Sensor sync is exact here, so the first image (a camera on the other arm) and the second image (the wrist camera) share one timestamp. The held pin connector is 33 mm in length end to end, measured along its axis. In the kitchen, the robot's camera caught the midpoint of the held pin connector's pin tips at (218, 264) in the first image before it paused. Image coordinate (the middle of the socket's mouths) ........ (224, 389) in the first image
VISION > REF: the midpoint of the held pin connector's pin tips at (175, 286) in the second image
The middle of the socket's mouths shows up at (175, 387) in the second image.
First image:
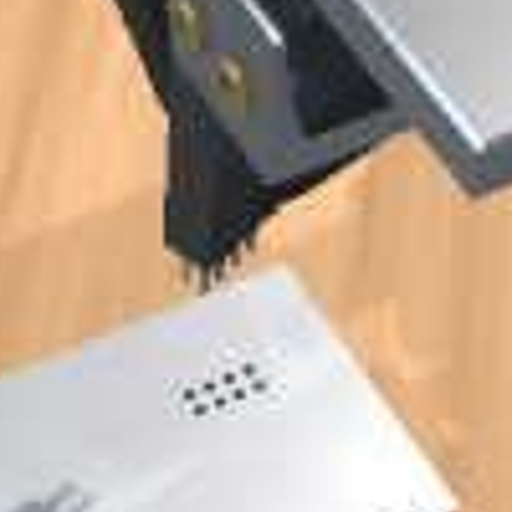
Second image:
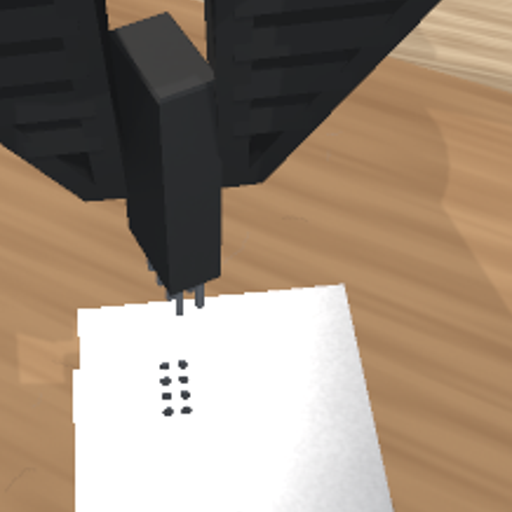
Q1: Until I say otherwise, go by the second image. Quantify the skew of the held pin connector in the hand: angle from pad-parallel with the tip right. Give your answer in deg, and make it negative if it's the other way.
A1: -2
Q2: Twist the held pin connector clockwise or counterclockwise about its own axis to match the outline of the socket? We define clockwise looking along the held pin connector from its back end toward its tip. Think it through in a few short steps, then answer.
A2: Across its tip, its midline runs from (162, 291) to (188, 281)
Matched to the socket, that would run from (160, 287) to (190, 285)
So it's rolled about 21° counterclockwise
=> Clockwise
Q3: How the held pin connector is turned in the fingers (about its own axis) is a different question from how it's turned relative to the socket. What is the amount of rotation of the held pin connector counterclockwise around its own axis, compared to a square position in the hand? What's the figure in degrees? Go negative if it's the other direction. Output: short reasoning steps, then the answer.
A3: Across its tip, its midline runs from (162, 291) to (188, 281)
Square in the fingers, that would run from (160, 287) to (190, 285)
So it's rolled about 21° counterclockwise
=> 21
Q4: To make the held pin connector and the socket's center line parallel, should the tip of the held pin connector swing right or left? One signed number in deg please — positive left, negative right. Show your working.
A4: Tip at (175, 286)
30 mm back along its center line: (165, 81)
If it were straight, that would be at (154, 82)
The difference has a component of 11.0 px right
At about 10.98 px/mm, that's 11.0 / 10.98 = 1.0 mm
Its back end leans asin(1.0 / 30) = 2° that way, so its tip points left
=> -2
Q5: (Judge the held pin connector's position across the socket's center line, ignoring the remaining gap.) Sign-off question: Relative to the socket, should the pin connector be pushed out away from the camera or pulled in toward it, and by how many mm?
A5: Out away from the camera, 2.5 mm
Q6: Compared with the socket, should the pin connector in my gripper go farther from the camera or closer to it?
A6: It should go farther from the camera.
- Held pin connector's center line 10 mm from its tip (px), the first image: (222, 204)
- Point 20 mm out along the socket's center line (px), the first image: (230, 279)
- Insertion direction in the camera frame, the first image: [0.04, 0.59, 0.80]
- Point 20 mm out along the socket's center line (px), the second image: (164, 300)
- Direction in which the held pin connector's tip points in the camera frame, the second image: [0.06, 0.57, 0.82]
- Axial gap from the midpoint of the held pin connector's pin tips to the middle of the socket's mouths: 25.6 mm
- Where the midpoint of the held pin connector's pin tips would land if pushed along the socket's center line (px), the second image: (187, 402)
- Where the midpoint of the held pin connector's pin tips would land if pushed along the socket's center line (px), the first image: (211, 407)
